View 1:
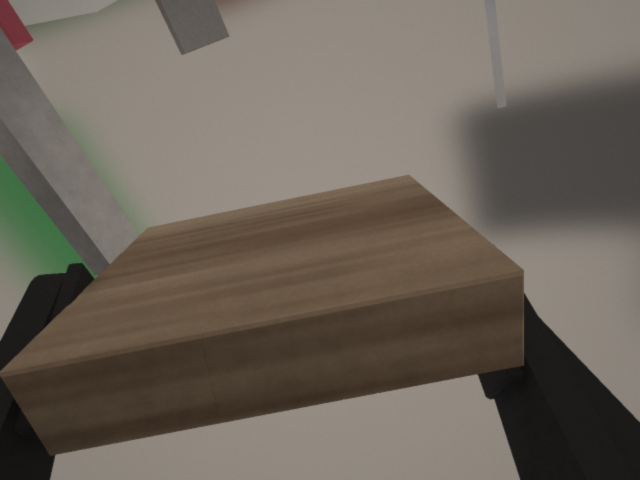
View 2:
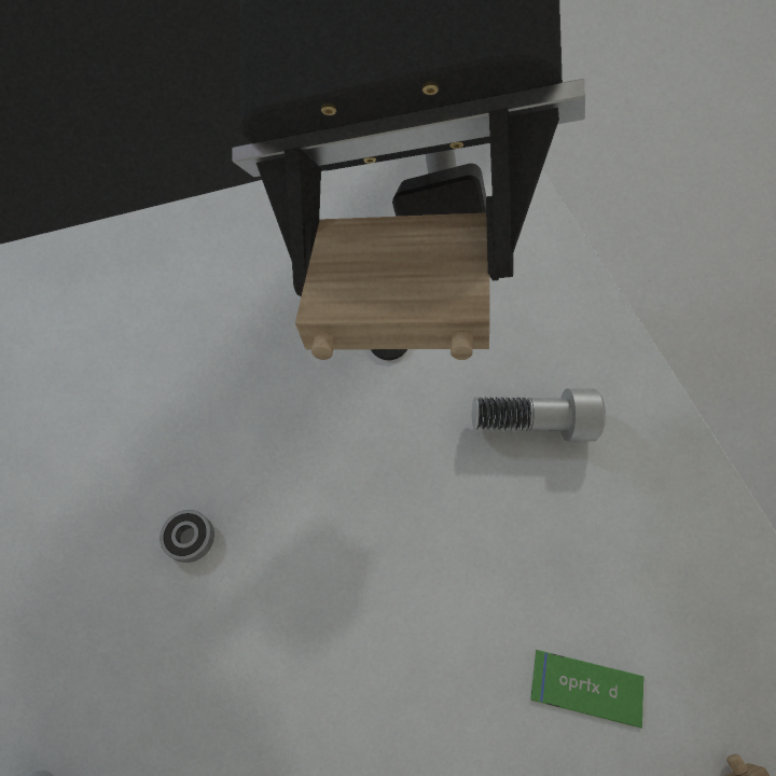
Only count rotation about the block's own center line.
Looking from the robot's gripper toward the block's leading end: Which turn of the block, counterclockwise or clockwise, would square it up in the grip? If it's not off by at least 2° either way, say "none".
Clockwise
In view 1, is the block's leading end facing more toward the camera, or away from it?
Away
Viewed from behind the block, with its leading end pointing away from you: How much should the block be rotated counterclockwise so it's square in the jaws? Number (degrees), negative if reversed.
-9.4
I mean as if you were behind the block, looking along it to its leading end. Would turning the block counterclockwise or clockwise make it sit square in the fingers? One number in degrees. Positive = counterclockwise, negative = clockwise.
-9.4
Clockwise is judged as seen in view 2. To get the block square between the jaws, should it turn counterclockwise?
Yes
